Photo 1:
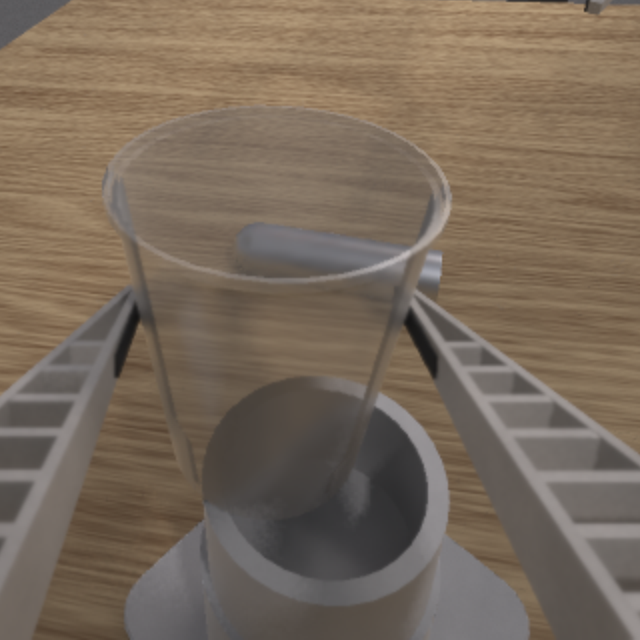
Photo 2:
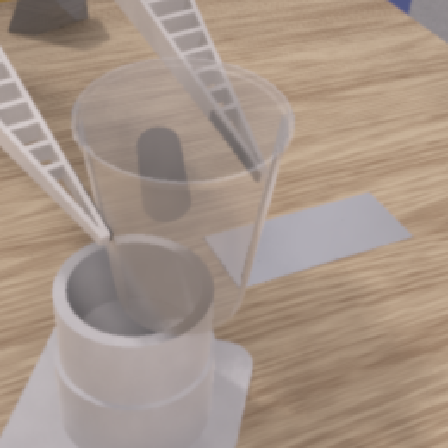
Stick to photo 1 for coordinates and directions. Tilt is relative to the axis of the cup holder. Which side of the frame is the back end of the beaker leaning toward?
Right
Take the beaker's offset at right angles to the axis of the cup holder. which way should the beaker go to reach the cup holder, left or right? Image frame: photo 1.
right
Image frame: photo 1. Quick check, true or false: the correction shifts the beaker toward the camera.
True
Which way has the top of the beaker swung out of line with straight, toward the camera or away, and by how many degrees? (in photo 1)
Away from the camera, 2°
